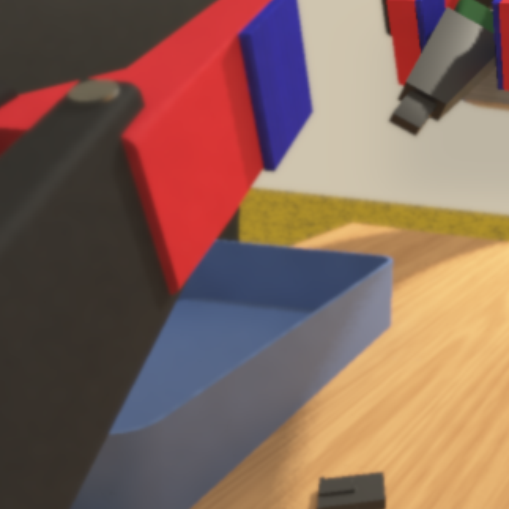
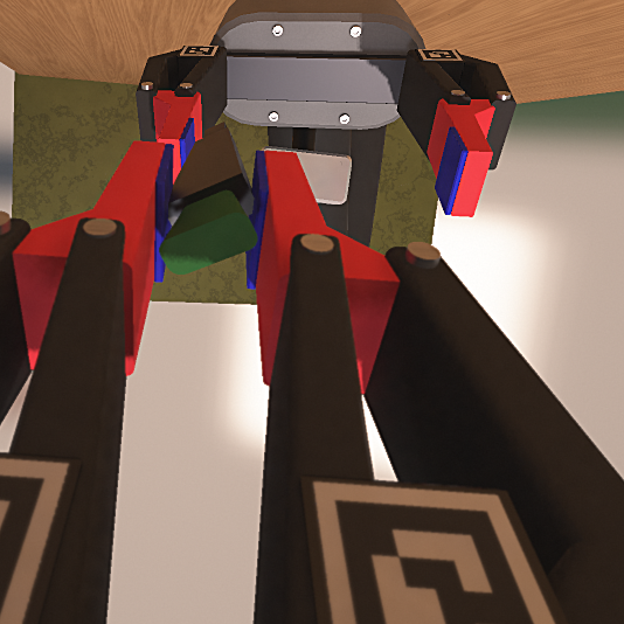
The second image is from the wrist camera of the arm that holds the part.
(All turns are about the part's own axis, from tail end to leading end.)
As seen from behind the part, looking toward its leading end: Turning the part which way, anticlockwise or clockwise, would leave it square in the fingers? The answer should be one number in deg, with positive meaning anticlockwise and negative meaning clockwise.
-29.1
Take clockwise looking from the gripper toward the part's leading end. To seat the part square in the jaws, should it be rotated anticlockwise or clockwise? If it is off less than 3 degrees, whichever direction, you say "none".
Clockwise
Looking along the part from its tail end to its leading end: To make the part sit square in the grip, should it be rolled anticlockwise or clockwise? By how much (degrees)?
Clockwise, 29.1 degrees
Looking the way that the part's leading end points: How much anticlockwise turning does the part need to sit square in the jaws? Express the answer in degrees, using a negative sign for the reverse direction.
-29.1
